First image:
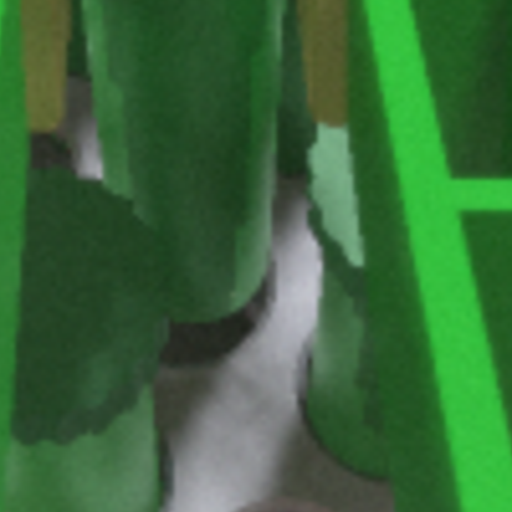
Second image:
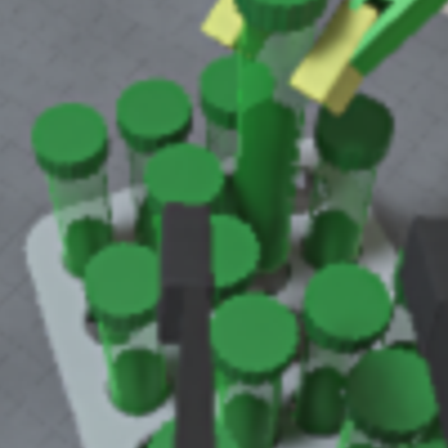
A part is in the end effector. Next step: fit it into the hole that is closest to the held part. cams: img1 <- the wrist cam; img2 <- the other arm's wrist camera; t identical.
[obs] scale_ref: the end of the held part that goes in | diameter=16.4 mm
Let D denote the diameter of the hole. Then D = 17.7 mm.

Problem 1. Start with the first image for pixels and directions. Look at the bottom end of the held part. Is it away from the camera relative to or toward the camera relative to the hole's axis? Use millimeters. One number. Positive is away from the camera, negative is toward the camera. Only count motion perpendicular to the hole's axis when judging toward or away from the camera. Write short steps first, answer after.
The first image: tip at (190,246), hole at (186,278)
The second image: tip at (259,252), hole at (259,271)
Let g be the gap along the axis, d the offset away from the first image's camera, and s the offset to the right in the first image
s ≈ 0.5 mm
In the first image it looks 3.2 mm out along the axis: 0.3 g + 0.95 d = 3.2
In the second image it looks 5.6 mm out along the axis: 0.5 g - 0.72 d + 0.48 s = 5.6
Solving: g = 10.7 mm, d = 0.0 mm
Answer: 0.0
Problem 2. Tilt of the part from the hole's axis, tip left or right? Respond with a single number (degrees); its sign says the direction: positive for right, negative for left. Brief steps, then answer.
Tip at (190,246)
50 mm back along its center line: (184,56)
If it were straight, that would be at (183,58)
The difference has a component of 0.8 px right
At about 11.64 px/mm, that's 0.8 / 11.64 = 0.1 mm
Its back end leans asin(0.1 / 50) = 0° that way
Answer: 0
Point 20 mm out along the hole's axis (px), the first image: (183,216)
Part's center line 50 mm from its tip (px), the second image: (267,153)
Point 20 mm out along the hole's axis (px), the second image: (262,237)
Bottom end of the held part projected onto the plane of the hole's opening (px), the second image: (258,270)
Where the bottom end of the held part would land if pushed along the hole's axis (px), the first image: (191,278)
